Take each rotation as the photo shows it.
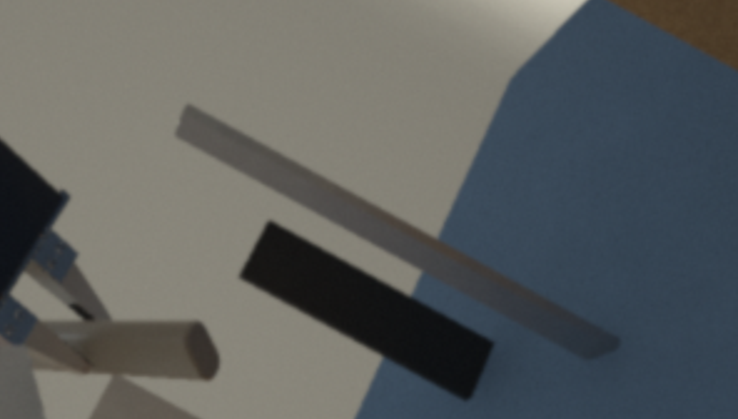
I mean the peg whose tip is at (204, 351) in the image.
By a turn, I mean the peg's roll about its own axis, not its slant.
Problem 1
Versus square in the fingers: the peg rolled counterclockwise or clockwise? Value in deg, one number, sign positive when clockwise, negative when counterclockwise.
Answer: 12
